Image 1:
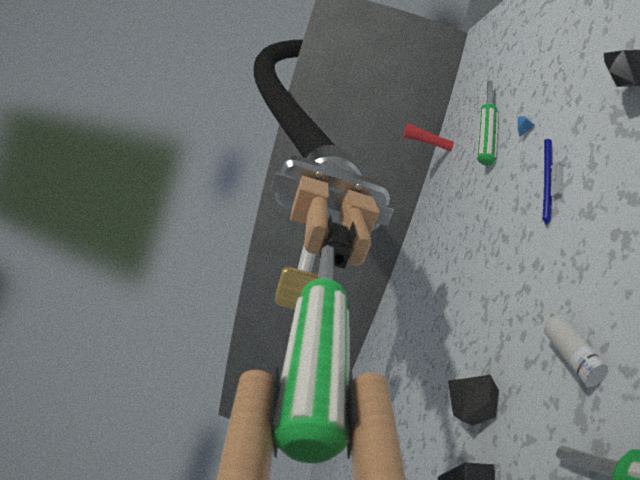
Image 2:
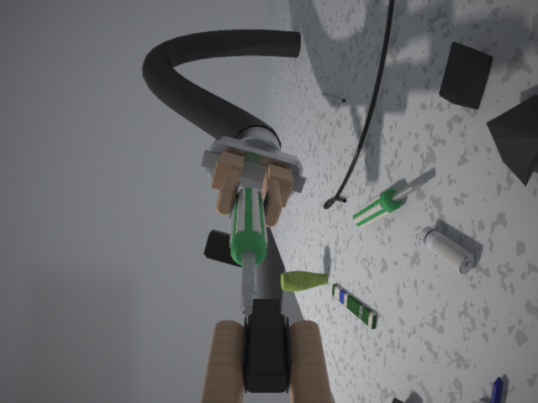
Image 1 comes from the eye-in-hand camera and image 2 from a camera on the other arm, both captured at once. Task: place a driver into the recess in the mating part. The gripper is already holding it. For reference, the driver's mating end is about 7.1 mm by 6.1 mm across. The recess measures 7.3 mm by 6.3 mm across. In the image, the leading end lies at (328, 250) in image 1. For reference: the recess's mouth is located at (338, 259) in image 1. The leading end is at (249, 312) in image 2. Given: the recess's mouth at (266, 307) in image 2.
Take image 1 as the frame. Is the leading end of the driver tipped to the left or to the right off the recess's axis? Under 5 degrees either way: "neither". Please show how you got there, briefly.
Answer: Leading end at (328, 250)
50 mm back along its center line: (323, 305)
If it were straight, that would be at (330, 304)
The difference has a component of 7.3 px to the left
At about 2.42 px/mm, that's 7.3 / 2.42 = 3.0 mm
Its rear end leans asin(3.0 / 50) = 3° that way, so its leading end points to the right
=> neither
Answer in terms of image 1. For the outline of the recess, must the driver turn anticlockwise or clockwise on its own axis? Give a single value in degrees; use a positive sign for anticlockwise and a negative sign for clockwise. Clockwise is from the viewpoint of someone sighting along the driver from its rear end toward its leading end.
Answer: +6
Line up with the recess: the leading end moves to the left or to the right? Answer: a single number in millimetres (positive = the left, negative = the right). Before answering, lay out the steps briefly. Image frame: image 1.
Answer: Leading end at (328, 250), recess at (338, 259)
Gap along the axis ≈ 0.5 mm
Pushed straight in, it lands at (327, 250)
Its miss has a component of 9.9 px to the left
Scale that way ≈ 1.84 px/mm
Offset = 9.9 / 1.84 = 5.4 mm
=> -5.4
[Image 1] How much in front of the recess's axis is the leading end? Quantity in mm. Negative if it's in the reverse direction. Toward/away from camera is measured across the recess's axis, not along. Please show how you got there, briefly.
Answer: Image 1: leading end at (328, 250), recess at (338, 259)
Image 2: leading end at (249, 312), recess at (266, 307)
Let g be the gap along the axis, d the offset away from image 1's camera, and s the offset to the right in image 1
s ≈ -5.4 mm
In image 1 it looks -5.2 mm out along the axis: 0.47 g + 0.88 d + 0.03 s = -5.2
In image 2 it looks -2.2 mm out along the axis: 0.69 g + 0.67 d - 0.27 s = -2.2
Solving: g = 0.5 mm, d = -6.0 mm
=> +6.0
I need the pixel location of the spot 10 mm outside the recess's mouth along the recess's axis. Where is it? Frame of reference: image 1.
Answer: (339, 268)
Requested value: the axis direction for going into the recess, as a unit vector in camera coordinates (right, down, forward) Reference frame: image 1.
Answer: [0.01, -0.42, 0.91]
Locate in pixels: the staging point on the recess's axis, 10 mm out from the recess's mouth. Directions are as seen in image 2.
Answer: (266, 291)
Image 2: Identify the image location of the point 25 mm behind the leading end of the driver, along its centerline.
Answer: (248, 275)
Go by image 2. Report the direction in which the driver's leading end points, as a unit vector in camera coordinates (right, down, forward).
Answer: [0.05, 0.41, -0.91]
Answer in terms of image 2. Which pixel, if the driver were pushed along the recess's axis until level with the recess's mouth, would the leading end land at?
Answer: (249, 312)
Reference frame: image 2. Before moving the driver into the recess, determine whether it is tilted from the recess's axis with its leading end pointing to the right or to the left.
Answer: Right
